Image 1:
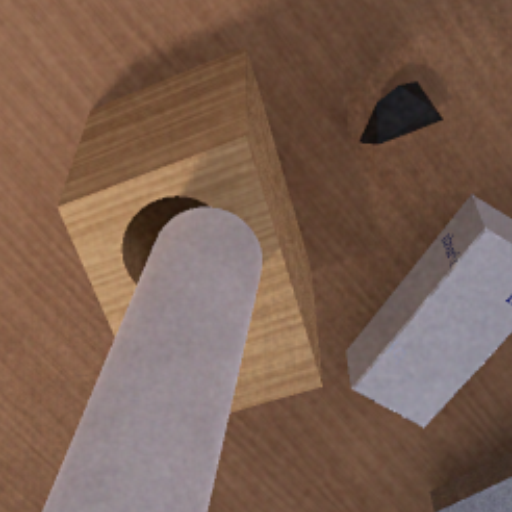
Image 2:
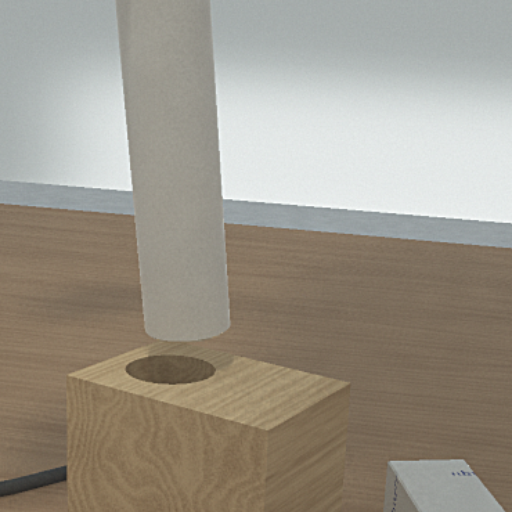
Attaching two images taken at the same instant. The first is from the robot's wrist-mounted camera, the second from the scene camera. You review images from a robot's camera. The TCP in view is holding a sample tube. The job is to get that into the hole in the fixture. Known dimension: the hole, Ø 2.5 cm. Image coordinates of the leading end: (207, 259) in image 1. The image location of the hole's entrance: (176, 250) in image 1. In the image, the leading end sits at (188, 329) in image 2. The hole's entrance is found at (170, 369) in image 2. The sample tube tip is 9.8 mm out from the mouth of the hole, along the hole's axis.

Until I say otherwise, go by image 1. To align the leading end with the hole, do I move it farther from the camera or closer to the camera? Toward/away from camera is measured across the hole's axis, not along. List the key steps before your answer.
Image 1: leading end at (207, 259), hole at (176, 250)
Image 2: leading end at (188, 329), hole at (170, 369)
Let g be the gap along the axis, d the offset away from image 1's camera, and s the offset to the right in image 1
s ≈ 7.0 mm
In image 1 it looks 1.2 mm out along the axis: 0.42 g + 0.91 d - 0.03 s = 1.2
In image 2 it looks 11.2 mm out along the axis: 0.95 g - 0.28 d + 0.16 s = 11.2
Solving: g = 9.7 mm, d = -2.9 mm
Answer: Farther

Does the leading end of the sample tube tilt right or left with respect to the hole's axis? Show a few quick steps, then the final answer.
Leading end at (207, 259)
50 mm back along its center line: (169, 378)
If it were straight, that would be at (199, 382)
The difference has a component of 29.9 px left
At about 5.52 px/mm, that's 29.9 / 5.52 = 5.4 mm
Its back end leans asin(5.4 / 50) = 6° that way, so its leading end points right
Answer: Right
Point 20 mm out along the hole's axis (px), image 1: (171, 292)
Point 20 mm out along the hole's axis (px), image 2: (172, 299)
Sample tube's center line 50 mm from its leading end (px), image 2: (174, 152)
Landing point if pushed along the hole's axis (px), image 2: (187, 362)
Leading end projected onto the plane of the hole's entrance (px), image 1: (208, 240)
